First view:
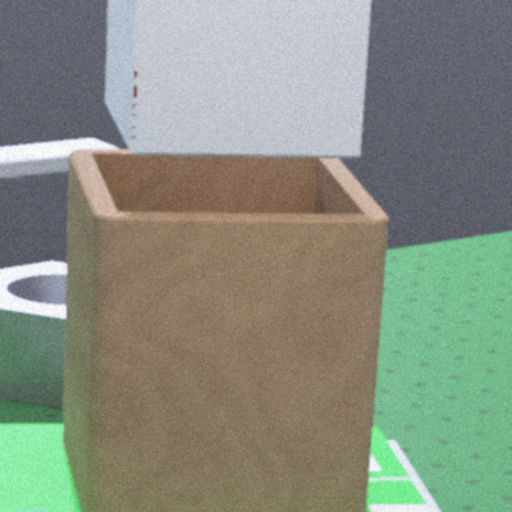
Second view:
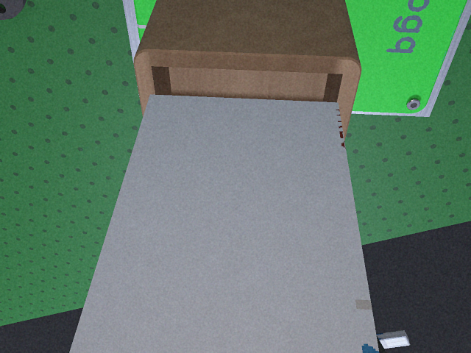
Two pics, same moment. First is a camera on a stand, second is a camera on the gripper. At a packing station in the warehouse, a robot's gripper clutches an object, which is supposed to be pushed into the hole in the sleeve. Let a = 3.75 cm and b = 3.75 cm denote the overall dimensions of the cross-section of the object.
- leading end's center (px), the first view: (228, 131)
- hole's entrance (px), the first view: (223, 182)
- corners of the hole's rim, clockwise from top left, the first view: (91, 153), (317, 156), (365, 214), (117, 211)
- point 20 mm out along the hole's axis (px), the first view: (228, 64)
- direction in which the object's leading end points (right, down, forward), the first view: [-0.06, 0.92, 0.39]
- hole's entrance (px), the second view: (244, 141)
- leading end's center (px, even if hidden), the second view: (241, 163)
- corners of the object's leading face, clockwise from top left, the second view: (154, 95), (334, 103), (310, 216), (170, 209)
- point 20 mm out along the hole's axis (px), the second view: (240, 203)
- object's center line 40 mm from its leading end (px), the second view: (230, 329)
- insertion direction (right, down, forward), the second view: [0.06, -0.72, 0.69]
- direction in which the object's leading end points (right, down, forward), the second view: [0.06, -0.72, 0.69]
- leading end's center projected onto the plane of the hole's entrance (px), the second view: (243, 137)
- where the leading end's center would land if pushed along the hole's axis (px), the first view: (225, 184)
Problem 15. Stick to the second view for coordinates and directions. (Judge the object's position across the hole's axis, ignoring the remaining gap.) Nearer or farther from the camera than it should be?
nearer
